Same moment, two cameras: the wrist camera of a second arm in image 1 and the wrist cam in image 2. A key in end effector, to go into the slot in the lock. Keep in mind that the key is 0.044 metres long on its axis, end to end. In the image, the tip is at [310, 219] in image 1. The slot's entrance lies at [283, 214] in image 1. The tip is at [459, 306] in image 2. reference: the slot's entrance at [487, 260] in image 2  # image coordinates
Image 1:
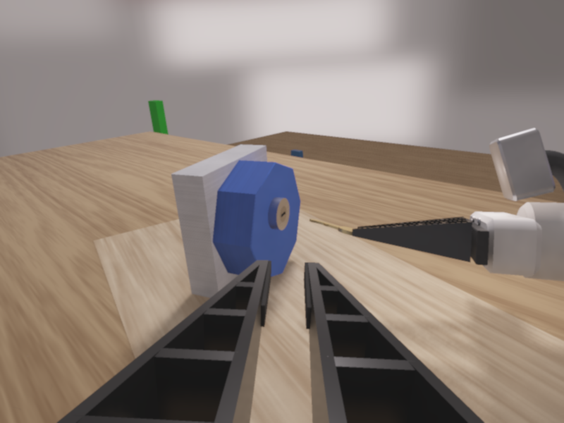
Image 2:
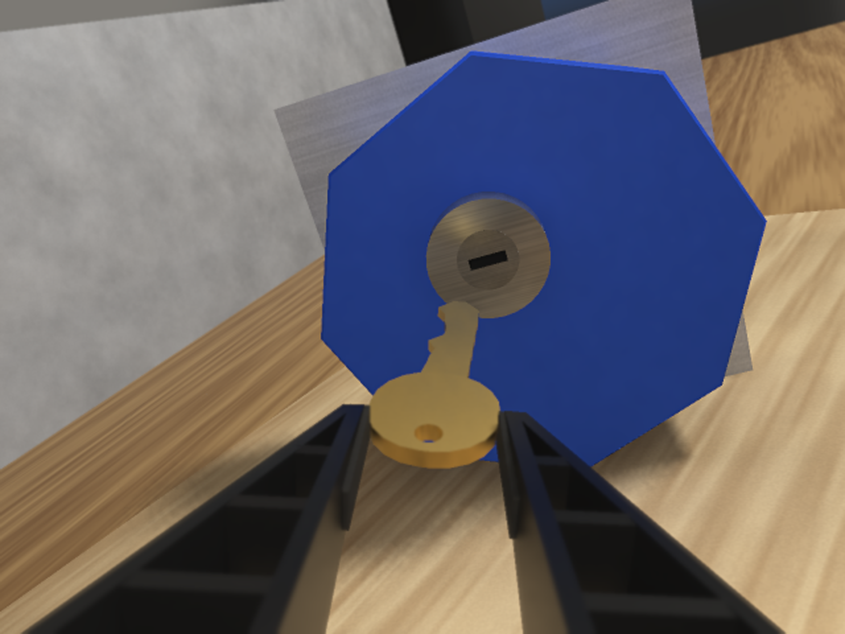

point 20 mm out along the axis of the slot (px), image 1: [305, 216]
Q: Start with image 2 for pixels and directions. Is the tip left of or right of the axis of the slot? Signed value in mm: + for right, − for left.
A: -5.6
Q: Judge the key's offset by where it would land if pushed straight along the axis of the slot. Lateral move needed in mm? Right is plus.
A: 5.6 mm
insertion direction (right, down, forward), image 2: [0.07, -0.35, 0.93]
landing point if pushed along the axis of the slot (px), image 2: [462, 266]
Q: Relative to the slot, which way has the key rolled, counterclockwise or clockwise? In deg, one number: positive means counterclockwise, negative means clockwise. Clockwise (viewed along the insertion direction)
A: -18.9
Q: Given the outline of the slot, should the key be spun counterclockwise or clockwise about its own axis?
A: counterclockwise
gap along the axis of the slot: 25.9 mm
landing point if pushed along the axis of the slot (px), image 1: [280, 216]
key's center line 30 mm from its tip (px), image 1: [345, 229]
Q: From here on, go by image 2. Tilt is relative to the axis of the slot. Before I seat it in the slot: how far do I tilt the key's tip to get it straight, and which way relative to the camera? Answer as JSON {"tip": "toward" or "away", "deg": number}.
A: {"tip": "away", "deg": 8.1}
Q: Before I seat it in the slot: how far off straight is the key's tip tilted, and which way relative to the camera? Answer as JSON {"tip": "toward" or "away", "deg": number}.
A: {"tip": "toward", "deg": 8.1}
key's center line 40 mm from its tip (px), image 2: [428, 440]
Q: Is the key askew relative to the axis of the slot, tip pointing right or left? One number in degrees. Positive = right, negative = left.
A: +4.9
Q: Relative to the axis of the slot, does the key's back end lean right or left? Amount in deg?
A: left, 4.9°
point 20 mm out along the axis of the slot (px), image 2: [489, 289]
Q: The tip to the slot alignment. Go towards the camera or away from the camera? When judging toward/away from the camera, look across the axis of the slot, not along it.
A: towards
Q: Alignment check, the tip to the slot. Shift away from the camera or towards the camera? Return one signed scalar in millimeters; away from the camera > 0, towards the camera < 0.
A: -1.4
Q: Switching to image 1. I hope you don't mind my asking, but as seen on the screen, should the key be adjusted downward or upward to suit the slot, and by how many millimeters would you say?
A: Upward, 2.2 mm
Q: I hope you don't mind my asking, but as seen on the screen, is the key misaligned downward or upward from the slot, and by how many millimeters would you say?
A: Downward, 2.2 mm
